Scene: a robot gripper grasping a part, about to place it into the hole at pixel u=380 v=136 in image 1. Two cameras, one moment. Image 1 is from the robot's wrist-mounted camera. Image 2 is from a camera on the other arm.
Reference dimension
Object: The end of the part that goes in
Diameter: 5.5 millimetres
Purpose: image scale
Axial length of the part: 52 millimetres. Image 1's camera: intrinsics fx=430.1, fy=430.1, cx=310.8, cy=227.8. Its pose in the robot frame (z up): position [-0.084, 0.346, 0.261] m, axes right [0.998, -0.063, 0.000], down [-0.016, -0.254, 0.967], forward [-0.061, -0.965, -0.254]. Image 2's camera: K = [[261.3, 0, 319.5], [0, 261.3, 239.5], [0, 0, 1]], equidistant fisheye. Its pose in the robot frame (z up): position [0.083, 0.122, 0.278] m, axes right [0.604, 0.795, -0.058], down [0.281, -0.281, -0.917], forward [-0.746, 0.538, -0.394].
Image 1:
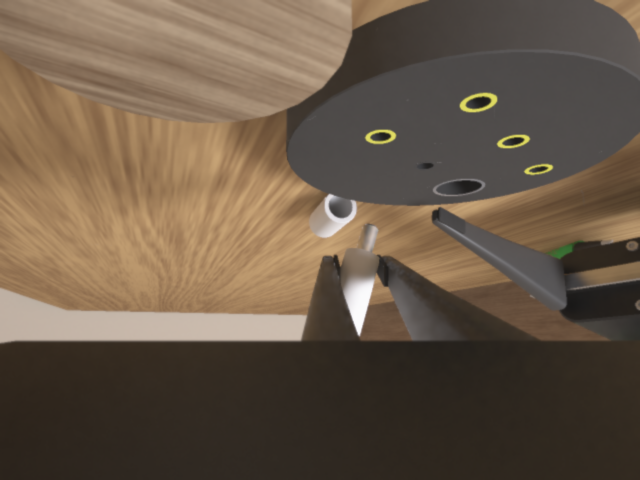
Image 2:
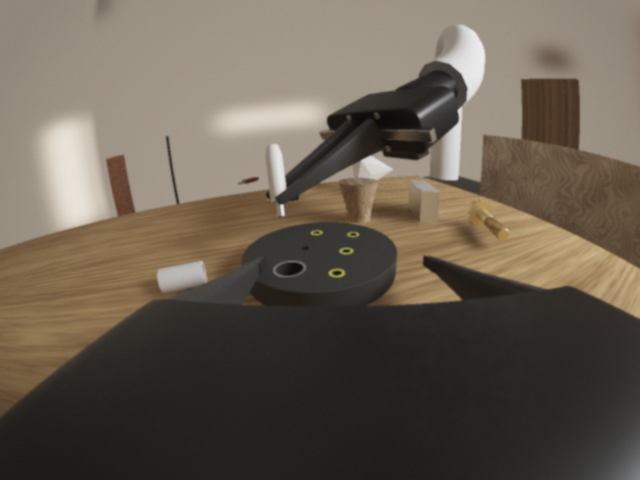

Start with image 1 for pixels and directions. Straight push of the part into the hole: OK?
No. Tilt the part's tail end 16.4 degrees right and 8.9 degrees farther from the camera, pivoting on its tip. Shift the part 4.1 mm right and 27.8 mm closer to the camera. Then push it straight in.
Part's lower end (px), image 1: (371, 226)
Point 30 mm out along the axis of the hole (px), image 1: (385, 236)
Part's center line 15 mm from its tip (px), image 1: (359, 266)
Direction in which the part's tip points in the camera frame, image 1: [0.30, -0.89, 0.34]
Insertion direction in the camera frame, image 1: [0.00, -0.97, 0.25]
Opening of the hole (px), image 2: (316, 232)
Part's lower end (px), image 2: (281, 217)
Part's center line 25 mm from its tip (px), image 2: (276, 181)
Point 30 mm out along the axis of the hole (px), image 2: (314, 195)
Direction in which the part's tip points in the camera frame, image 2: [0.14, 0.99, 0.09]
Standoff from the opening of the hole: 19.5 mm
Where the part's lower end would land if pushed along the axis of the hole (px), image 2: (284, 242)
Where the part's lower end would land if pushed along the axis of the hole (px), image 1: (369, 173)

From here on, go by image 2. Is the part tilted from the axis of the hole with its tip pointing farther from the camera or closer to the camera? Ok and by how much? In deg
18.4 degrees closer
